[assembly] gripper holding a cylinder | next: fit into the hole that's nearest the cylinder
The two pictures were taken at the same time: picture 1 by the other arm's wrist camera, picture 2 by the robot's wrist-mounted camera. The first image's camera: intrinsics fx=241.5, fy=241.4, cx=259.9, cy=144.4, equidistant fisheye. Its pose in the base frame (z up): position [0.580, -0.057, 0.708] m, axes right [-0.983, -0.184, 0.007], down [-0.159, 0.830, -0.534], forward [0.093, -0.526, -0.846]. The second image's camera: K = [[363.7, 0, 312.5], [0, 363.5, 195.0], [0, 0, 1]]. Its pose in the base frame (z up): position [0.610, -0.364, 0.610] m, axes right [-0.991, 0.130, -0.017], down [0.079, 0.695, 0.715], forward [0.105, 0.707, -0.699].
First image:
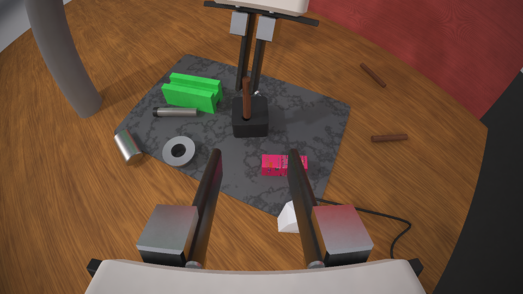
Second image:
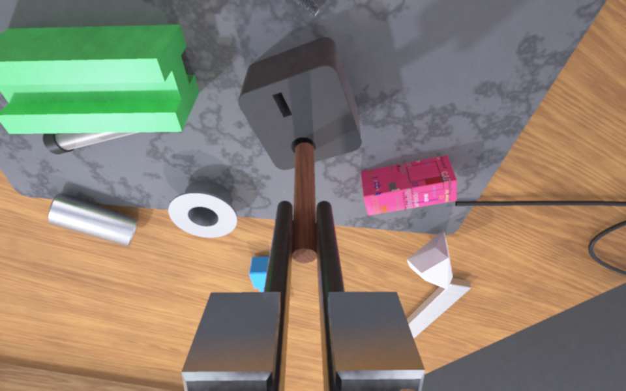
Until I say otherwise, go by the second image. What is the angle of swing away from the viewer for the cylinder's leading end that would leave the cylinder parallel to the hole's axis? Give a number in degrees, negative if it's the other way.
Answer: 0
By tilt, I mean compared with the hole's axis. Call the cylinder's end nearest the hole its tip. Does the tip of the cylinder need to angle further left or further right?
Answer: Further right
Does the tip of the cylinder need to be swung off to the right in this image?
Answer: Yes.
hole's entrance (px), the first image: [246, 117]
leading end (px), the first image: [247, 115]
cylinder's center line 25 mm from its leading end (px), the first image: [246, 103]
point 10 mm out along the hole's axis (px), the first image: [246, 112]
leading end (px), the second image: [304, 150]
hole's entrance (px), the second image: [303, 146]
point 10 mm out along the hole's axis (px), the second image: [302, 159]
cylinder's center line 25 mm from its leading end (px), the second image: [304, 184]
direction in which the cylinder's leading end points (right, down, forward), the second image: [-0.01, -0.72, 0.70]
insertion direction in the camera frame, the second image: [0.02, -0.71, 0.70]
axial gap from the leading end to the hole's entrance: 3.2 mm
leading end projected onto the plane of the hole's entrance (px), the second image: [304, 146]
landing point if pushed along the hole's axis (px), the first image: [247, 117]
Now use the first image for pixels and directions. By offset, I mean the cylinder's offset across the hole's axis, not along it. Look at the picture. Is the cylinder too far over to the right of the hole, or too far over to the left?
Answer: right
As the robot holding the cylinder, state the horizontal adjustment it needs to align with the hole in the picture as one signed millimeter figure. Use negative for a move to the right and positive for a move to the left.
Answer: +0.9 mm
